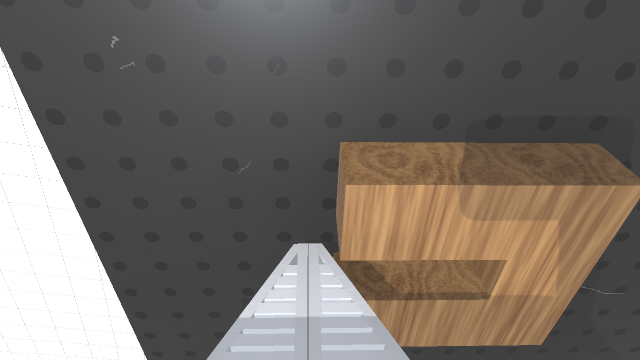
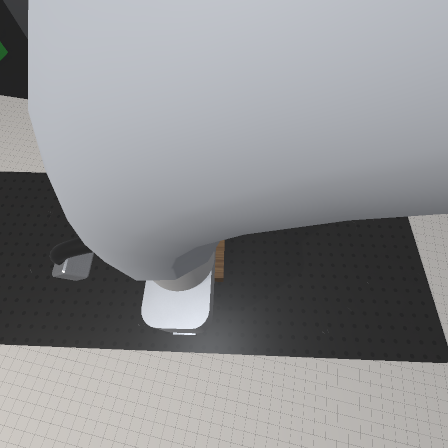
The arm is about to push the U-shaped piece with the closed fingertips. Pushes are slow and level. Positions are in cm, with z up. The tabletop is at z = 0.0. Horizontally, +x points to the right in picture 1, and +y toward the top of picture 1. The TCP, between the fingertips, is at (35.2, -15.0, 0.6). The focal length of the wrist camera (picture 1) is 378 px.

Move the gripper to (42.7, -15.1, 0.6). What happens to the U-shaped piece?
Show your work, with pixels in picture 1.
The push goes from (308, 248) to (528, 247).
In picture 1, it goes mostly right.
The center of mass is at (460, 255). Projected to the push's height, it's at (456, 246).
The push's line passes through the center of mass.
Pushing right, through the center of mass, slides it with almost no turn.
Answer: It slides along with almost no turn.
